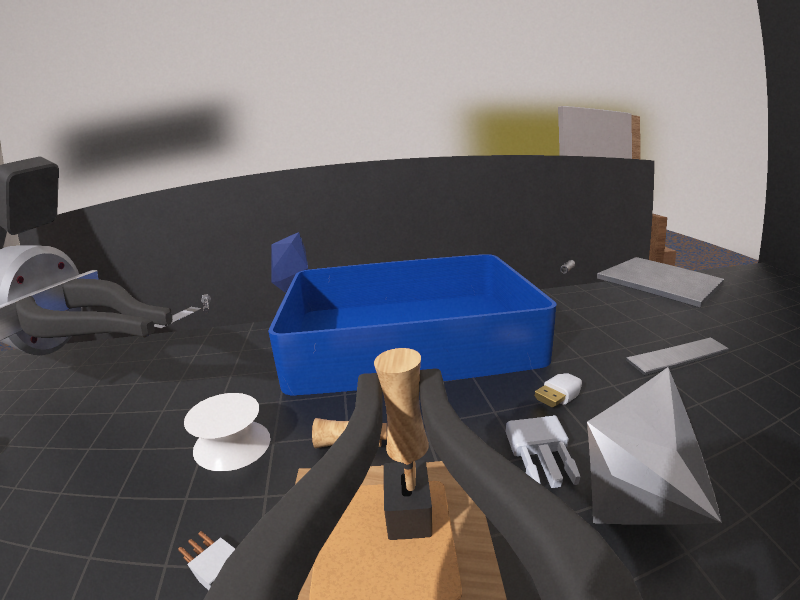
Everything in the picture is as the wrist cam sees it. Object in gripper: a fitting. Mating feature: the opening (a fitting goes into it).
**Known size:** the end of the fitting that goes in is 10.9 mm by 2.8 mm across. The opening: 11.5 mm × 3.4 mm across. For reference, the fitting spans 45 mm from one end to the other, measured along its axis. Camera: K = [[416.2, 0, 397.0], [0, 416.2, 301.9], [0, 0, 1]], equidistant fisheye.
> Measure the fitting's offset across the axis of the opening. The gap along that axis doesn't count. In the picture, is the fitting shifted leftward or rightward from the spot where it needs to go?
It's shifted rightward.
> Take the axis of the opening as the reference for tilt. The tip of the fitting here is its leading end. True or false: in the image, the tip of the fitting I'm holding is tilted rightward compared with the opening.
True
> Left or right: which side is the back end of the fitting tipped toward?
Left
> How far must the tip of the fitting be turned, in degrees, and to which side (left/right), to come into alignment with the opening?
2.1 degrees, left
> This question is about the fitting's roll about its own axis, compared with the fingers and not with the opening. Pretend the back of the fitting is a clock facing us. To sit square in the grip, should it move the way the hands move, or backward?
It should move backward, 6.0°.
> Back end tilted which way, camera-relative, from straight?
Away from the camera.
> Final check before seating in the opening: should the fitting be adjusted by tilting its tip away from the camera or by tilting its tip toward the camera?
It should be adjusted by tilting its tip 3.1° away from the camera.
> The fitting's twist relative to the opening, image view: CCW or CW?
CW
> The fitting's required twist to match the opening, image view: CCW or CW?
CCW
